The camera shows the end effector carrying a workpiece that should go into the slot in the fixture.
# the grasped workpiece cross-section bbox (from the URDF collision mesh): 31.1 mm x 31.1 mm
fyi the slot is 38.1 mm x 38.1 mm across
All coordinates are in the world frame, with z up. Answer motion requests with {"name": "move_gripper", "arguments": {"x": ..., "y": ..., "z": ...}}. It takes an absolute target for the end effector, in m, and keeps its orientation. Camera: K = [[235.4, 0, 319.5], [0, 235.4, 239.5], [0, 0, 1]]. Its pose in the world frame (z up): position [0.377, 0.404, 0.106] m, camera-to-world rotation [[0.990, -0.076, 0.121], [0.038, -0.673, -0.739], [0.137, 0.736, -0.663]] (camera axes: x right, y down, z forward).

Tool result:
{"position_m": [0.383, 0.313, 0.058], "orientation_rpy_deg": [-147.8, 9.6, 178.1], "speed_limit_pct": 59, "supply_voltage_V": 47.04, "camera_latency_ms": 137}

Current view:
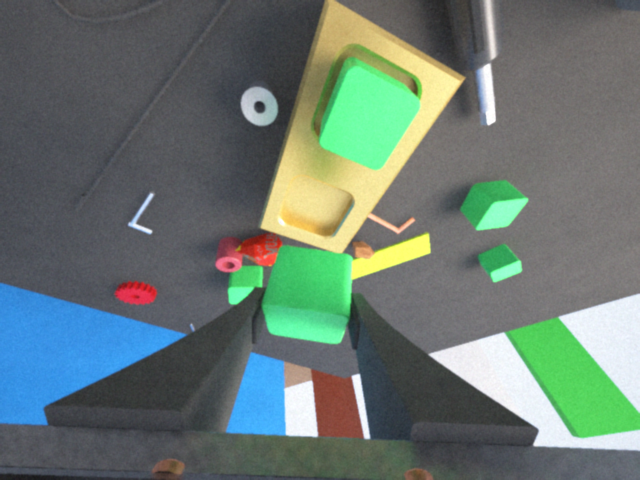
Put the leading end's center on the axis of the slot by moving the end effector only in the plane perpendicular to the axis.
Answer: {"name": "move_gripper", "arguments": {"x": 0.380, "y": 0.310, "z": 0.058}}
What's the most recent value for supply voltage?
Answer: 47.04 V
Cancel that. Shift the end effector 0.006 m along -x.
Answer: {"name": "move_gripper", "arguments": {"x": 0.377, "y": 0.313, "z": 0.058}}
